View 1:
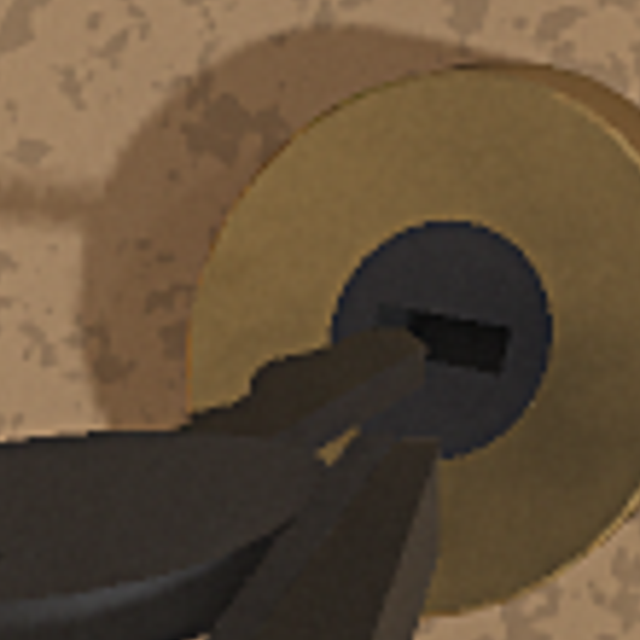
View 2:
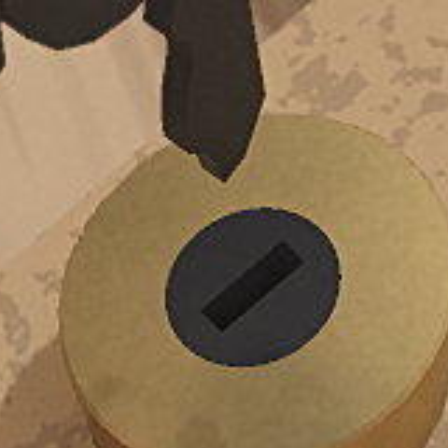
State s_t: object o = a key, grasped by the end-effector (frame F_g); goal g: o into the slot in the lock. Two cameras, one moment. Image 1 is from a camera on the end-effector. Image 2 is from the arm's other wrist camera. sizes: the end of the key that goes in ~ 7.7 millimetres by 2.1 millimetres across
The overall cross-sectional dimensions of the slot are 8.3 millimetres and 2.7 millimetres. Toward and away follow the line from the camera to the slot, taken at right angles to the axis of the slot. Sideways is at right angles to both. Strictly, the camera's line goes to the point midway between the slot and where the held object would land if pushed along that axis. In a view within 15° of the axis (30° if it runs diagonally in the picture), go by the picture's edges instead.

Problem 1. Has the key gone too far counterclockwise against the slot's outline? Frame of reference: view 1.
Yes
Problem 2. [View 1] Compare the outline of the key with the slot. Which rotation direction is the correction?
Clockwise
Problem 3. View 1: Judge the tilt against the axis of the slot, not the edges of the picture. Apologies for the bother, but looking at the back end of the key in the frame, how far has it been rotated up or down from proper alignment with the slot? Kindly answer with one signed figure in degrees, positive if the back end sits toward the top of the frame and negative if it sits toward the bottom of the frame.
-1.9°
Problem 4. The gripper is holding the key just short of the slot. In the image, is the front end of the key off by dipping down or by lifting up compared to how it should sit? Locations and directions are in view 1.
up
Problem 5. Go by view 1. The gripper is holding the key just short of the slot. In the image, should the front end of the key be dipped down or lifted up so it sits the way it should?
down
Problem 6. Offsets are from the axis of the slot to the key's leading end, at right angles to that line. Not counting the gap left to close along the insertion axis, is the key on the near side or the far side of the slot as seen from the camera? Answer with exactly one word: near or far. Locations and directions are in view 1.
near
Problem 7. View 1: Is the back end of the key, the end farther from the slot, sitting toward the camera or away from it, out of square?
Away from it
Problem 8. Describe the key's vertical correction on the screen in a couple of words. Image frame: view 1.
Move it down
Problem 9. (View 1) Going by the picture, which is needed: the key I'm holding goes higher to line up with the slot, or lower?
lower
